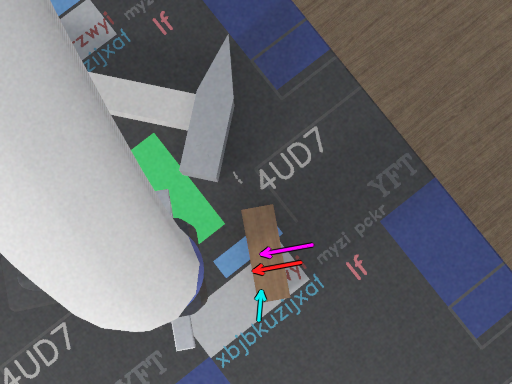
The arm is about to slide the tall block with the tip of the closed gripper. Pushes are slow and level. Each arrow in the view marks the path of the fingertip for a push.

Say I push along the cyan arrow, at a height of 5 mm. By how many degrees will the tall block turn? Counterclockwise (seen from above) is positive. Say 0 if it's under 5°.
0
